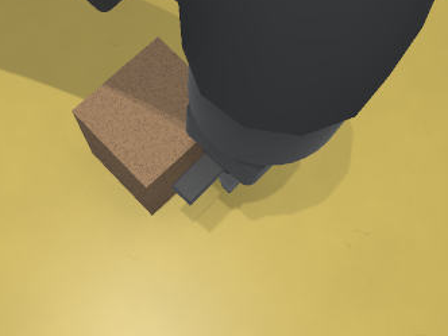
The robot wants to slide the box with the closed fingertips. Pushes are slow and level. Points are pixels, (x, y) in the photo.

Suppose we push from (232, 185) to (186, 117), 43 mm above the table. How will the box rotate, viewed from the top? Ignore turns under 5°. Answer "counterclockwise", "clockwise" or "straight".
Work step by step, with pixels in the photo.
In the photo, it goes mostly up.
The center of mass is at (154, 133).
The push's line passes right of the center of mass.
Pushing up, right of the center of mass, turns it counterclockwise.
Answer: counterclockwise
